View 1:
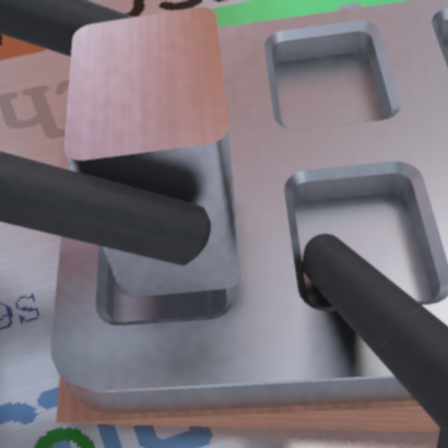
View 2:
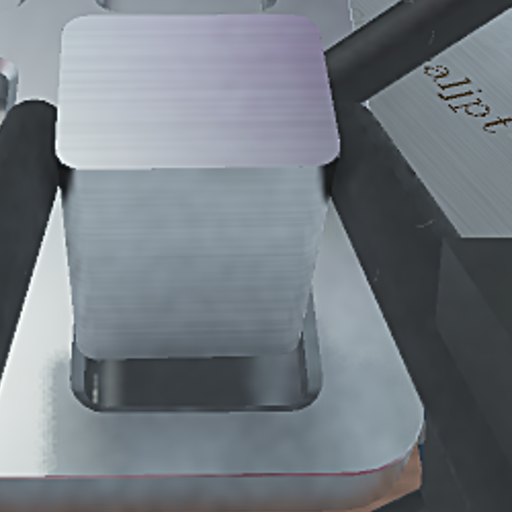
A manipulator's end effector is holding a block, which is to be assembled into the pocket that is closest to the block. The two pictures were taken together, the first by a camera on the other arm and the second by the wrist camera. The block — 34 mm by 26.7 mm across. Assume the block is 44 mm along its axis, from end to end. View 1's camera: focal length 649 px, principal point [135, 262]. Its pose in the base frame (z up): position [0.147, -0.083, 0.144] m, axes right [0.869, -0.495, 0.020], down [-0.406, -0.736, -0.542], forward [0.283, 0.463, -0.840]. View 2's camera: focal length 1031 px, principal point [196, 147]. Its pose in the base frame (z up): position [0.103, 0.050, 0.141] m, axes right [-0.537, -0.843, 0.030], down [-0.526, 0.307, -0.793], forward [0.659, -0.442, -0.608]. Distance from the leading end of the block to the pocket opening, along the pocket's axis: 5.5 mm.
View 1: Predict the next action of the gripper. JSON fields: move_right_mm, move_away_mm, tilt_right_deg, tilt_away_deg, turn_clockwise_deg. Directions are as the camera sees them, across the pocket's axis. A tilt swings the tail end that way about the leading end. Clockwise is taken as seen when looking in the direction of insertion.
{"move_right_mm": -4.0, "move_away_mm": -0.9, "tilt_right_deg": 0, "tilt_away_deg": 0, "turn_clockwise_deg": 1}
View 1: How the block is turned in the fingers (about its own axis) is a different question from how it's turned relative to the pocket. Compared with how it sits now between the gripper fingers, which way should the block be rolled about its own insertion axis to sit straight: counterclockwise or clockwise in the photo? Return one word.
clockwise
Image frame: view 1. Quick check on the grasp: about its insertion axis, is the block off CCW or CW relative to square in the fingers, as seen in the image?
CCW
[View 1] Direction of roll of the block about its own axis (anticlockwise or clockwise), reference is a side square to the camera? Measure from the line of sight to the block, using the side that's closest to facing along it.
Clockwise
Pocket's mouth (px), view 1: [163, 248]
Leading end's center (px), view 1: [176, 228]
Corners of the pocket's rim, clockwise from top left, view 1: [109, 196], [218, 185], [227, 310], [103, 318]
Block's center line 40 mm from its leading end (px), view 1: [148, 96]
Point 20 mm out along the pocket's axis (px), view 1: [150, 195]
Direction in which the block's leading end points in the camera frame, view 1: [0.18, 0.54, 0.82]
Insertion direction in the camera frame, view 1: [0.18, 0.54, 0.83]
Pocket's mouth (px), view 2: [195, 321]
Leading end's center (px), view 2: [186, 282]
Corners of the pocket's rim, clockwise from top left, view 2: [89, 251], [296, 251], [312, 399], [82, 401]
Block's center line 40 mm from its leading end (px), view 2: [194, 109]
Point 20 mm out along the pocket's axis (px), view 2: [200, 248]
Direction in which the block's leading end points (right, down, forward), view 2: [-0.03, 0.66, 0.75]
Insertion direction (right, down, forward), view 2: [-0.04, 0.66, 0.75]
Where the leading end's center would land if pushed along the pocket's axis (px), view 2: [185, 301]
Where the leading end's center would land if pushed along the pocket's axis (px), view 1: [179, 242]
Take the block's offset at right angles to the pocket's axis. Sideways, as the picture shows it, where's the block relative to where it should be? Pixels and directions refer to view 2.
Too far left
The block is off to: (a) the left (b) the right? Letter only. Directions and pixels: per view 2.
a
